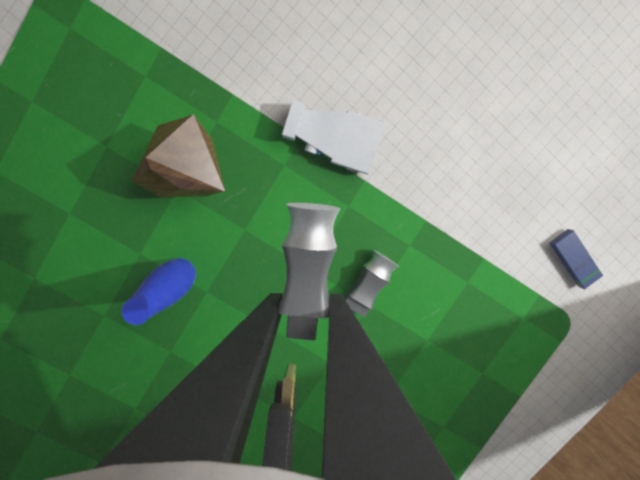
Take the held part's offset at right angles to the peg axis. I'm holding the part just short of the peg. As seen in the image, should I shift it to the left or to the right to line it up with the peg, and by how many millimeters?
To the left, 3.5 mm
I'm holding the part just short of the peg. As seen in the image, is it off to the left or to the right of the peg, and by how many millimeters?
To the right, 3.5 mm
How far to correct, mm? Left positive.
3.5 mm
